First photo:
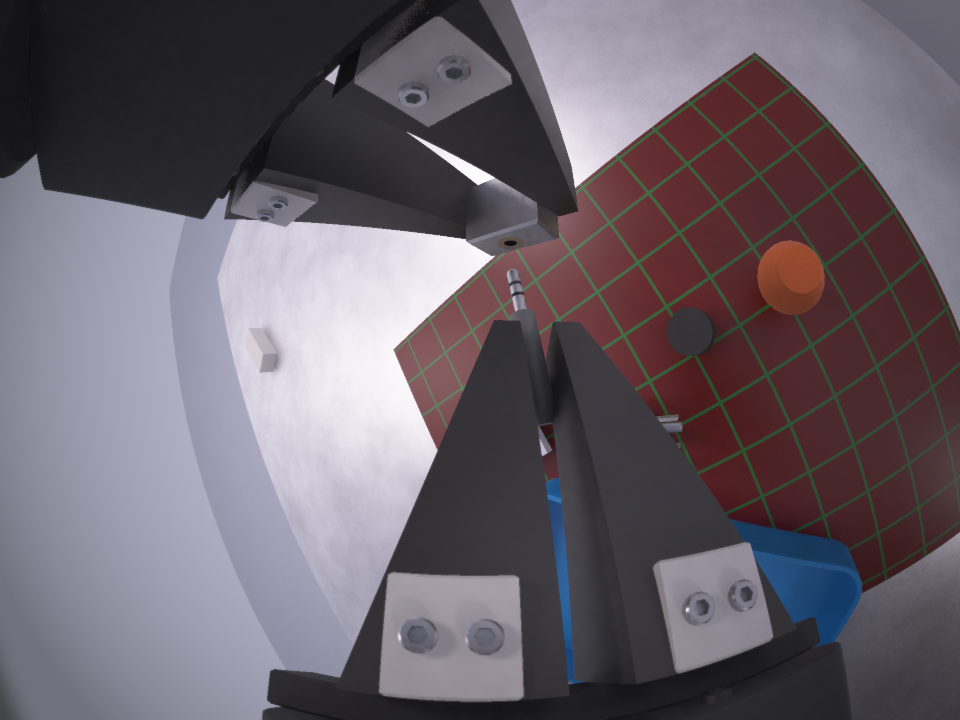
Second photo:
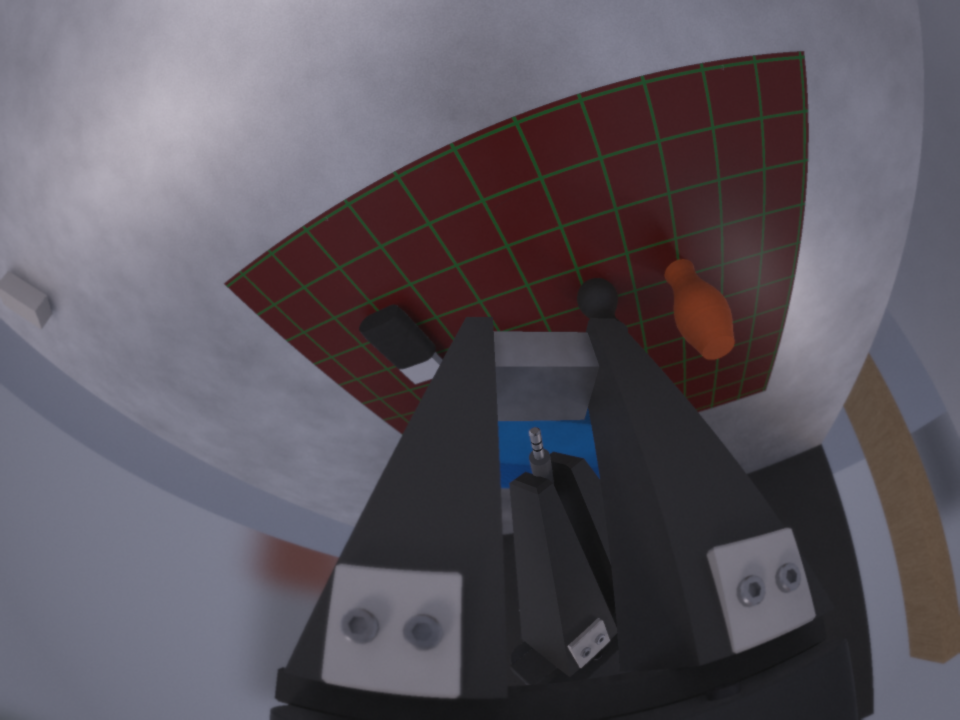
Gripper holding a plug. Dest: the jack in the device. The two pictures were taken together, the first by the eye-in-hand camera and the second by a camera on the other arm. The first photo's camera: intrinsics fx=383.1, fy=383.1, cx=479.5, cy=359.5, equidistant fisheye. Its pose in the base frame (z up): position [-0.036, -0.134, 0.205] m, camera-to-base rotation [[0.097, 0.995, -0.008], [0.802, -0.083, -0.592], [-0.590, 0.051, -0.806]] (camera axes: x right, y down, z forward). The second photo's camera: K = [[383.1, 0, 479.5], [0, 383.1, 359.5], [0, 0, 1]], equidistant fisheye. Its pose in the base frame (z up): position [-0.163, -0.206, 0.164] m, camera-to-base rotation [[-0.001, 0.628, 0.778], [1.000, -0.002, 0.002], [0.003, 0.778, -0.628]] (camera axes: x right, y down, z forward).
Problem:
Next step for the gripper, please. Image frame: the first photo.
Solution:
Tilt the plug's back end 10 degrees left and 8 degrees to the far side, pivoting on its tip. Move the plug 2.6 mm to the far side. Then guide it straight in.
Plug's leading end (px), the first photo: (512, 271)
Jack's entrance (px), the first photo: (510, 243)
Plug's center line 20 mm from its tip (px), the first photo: (526, 334)
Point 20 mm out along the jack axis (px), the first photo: (511, 304)
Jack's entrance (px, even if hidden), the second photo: (531, 402)
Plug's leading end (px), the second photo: (534, 430)
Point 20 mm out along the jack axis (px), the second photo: (525, 444)
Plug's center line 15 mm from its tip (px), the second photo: (539, 458)
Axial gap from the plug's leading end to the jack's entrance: 10.4 mm
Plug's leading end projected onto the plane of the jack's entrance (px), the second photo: (538, 407)
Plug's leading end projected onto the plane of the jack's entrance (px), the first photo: (511, 239)
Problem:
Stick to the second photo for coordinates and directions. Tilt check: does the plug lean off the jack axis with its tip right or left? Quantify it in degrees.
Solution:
Left, 13 degrees
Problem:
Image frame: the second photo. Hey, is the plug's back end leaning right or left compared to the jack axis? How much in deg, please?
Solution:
Right, 13 degrees
